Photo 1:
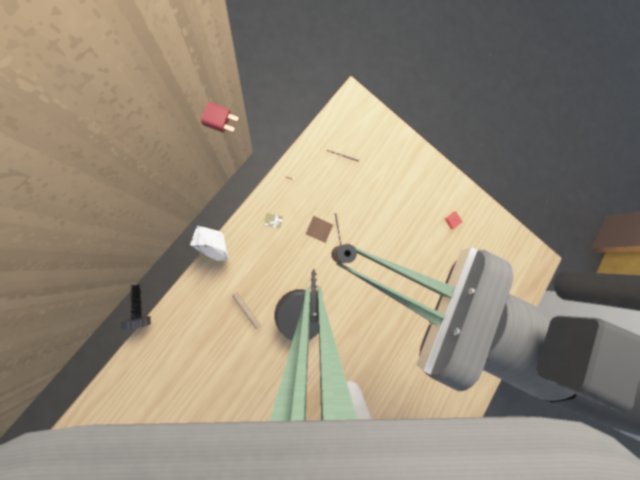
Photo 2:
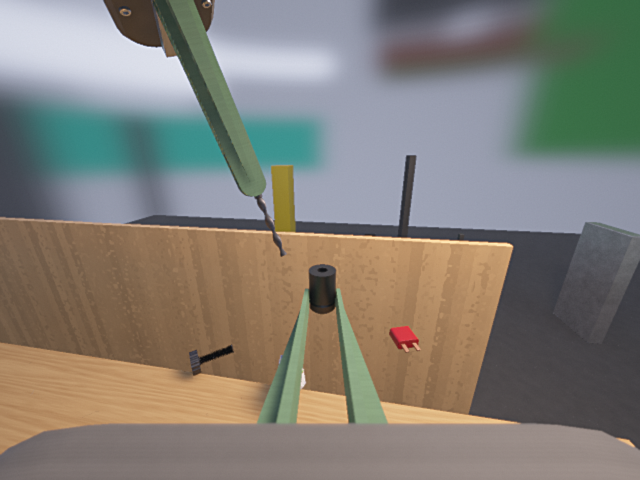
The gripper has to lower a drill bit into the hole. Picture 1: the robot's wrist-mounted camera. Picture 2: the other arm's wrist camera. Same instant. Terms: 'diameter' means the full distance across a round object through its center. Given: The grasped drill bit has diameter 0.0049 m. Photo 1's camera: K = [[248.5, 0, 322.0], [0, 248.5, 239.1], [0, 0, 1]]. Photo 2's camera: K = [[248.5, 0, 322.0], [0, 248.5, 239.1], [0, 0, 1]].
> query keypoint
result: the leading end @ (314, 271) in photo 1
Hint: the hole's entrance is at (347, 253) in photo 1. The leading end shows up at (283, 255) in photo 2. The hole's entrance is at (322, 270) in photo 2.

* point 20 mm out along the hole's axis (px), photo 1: (355, 252)
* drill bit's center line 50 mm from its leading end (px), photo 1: (314, 300)
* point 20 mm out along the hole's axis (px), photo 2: (322, 237)
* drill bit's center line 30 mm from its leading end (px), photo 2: (264, 211)
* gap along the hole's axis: 2 mm
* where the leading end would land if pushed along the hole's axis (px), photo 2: (283, 257)
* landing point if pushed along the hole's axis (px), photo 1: (313, 271)

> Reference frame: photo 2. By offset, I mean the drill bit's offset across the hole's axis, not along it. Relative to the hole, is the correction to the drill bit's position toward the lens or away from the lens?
Toward the lens

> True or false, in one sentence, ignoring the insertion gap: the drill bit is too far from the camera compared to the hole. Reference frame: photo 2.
True, it is too far from the camera.

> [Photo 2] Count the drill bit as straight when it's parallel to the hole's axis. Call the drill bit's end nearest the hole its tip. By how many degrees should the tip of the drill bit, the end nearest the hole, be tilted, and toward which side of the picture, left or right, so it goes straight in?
19° to the left

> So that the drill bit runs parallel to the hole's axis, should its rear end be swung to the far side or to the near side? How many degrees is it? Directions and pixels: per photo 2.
near side, 2 deg

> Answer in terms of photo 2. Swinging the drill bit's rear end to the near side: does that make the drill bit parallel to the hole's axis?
yes

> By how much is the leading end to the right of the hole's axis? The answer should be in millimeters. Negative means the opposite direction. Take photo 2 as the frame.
-23

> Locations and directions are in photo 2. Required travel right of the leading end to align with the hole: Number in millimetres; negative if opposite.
23
